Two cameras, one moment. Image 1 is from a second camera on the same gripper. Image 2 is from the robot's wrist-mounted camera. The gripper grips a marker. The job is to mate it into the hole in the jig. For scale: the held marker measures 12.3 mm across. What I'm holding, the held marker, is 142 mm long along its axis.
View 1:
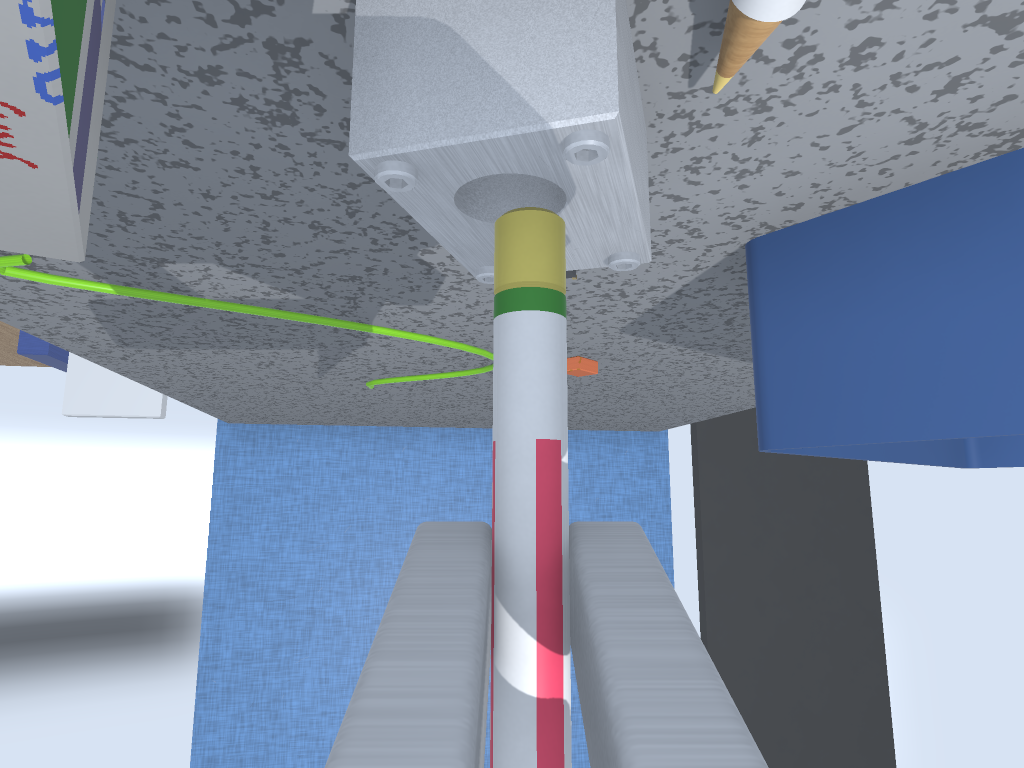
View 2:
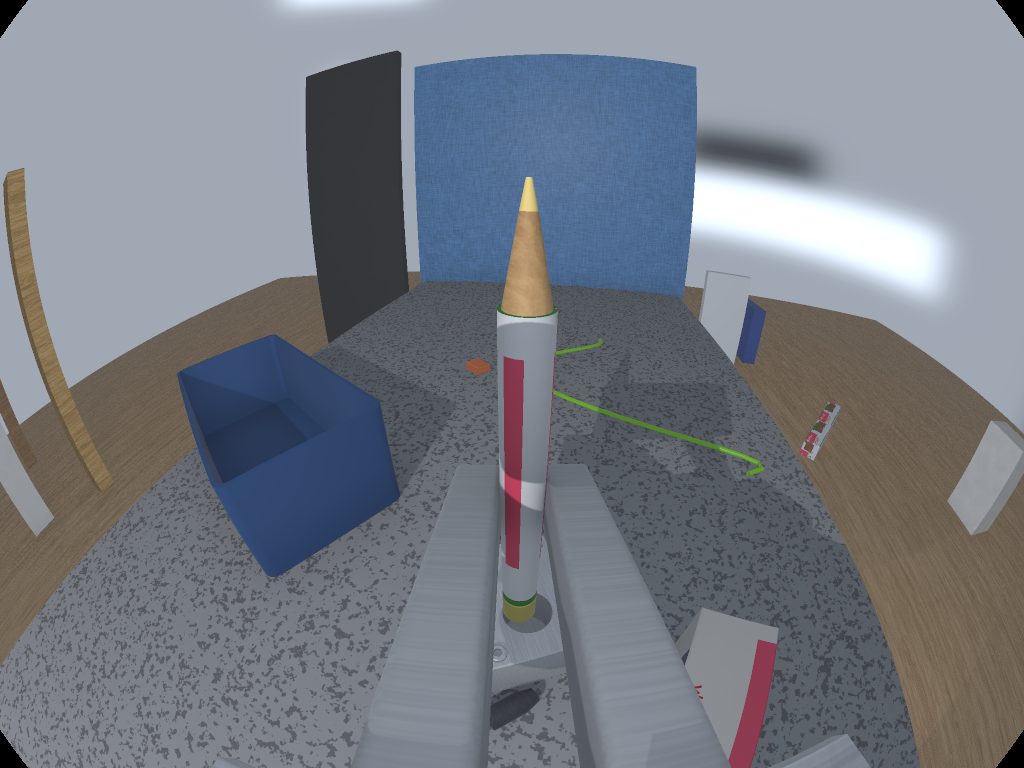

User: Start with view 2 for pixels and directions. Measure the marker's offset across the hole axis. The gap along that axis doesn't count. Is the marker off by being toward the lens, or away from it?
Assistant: Toward the lens, 1.6 mm.
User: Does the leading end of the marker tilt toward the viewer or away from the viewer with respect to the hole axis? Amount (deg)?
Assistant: 0°
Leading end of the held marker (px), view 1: (529, 220)
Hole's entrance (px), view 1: (510, 201)
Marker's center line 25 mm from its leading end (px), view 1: (530, 361)
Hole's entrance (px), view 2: (527, 611)
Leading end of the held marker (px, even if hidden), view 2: (518, 610)
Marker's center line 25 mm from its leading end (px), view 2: (520, 576)
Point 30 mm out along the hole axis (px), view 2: (529, 571)
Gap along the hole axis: 4.2 mm
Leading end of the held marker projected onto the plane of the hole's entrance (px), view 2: (518, 614)
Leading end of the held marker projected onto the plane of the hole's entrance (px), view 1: (529, 197)
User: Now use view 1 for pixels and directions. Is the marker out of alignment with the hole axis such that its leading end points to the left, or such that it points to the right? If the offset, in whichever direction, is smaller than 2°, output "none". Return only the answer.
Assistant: none
